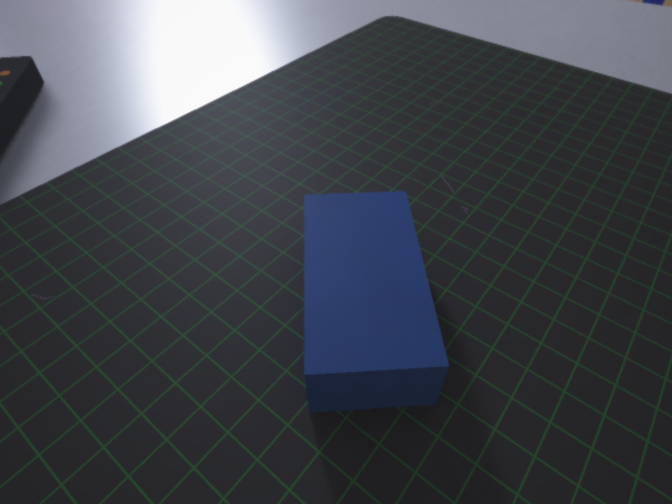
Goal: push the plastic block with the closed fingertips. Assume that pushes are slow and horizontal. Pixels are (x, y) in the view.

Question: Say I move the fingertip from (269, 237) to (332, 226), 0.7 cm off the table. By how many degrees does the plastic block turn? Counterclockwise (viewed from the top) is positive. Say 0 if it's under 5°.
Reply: -17

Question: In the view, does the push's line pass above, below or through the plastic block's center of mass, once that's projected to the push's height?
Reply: Above it

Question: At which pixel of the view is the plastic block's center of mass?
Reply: (363, 288)

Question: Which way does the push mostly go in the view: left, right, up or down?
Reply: right
